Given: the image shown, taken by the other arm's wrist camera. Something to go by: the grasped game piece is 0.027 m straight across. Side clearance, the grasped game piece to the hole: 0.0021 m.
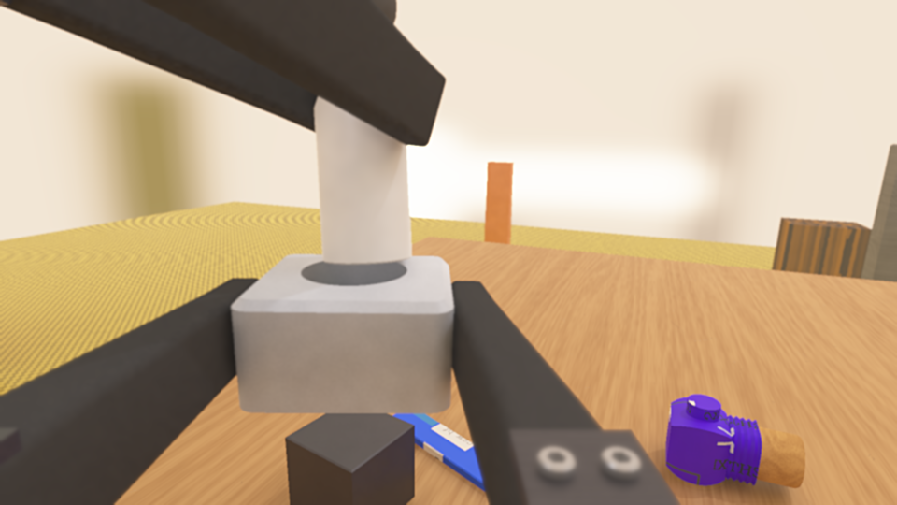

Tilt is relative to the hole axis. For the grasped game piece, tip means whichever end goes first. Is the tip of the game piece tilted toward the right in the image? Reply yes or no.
yes
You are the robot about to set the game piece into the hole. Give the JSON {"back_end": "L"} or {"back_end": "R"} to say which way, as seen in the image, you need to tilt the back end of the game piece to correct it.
{"back_end": "R"}
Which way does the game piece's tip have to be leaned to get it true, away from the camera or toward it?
Away
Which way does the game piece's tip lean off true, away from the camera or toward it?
Toward
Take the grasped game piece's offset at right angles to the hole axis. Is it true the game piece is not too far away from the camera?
No
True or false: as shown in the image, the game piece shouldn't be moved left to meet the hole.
False
